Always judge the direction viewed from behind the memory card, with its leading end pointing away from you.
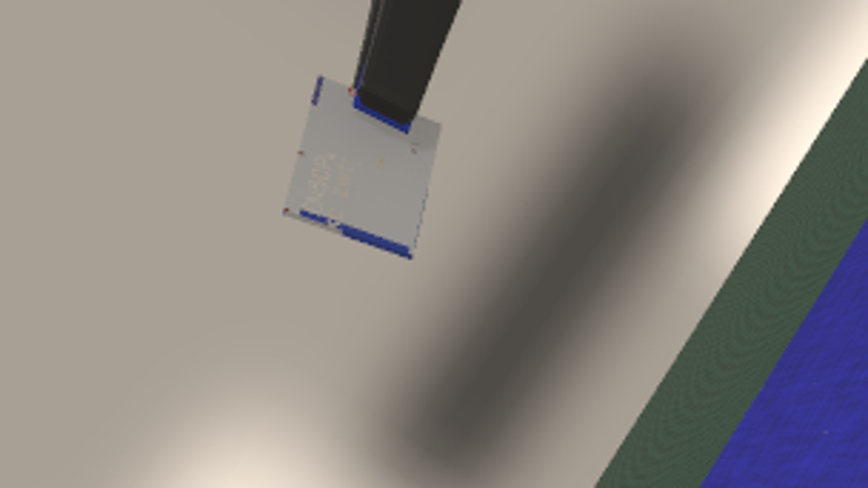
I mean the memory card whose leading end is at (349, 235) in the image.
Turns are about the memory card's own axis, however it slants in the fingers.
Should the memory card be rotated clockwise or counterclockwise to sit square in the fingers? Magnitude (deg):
4° counterclockwise
